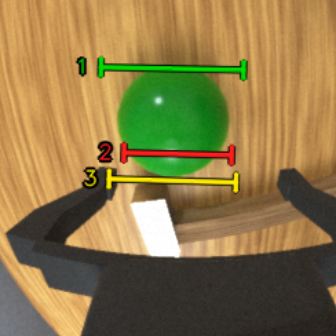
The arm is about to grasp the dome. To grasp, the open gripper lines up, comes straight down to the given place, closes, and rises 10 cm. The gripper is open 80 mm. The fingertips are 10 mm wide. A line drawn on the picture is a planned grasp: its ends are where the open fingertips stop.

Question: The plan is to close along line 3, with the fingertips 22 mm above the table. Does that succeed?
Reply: No
